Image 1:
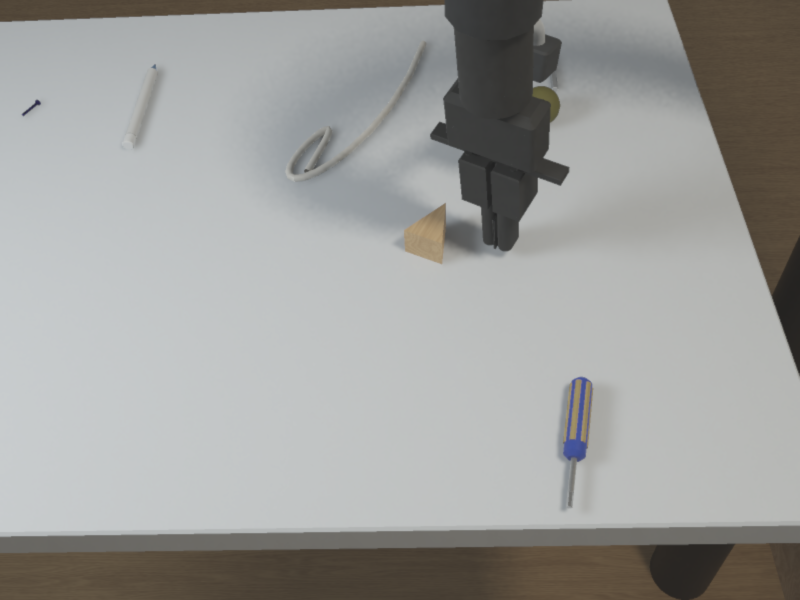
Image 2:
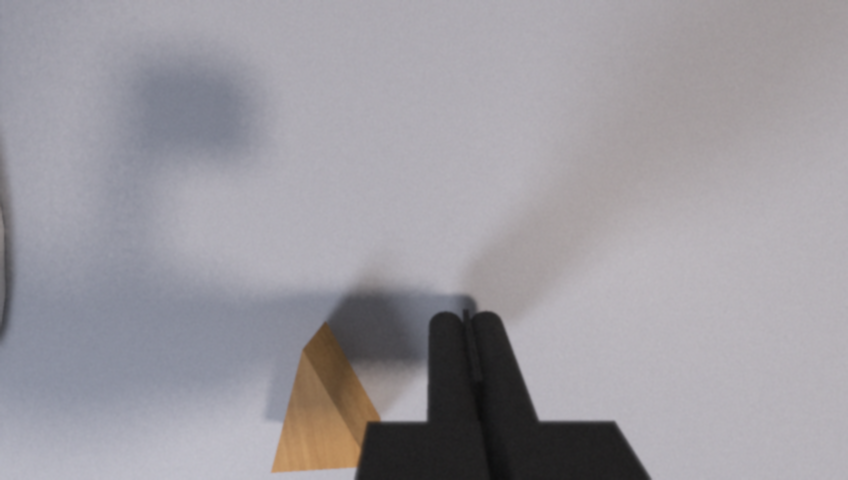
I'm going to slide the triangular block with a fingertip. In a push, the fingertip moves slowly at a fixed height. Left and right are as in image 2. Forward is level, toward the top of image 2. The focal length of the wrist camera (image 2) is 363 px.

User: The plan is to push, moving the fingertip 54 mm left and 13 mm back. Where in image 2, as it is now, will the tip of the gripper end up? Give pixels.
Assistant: (307, 373)

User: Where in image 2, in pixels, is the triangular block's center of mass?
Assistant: (325, 408)

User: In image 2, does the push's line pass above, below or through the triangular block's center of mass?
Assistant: Above it

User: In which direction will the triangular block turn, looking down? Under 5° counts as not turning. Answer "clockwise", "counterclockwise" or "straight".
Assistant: counterclockwise
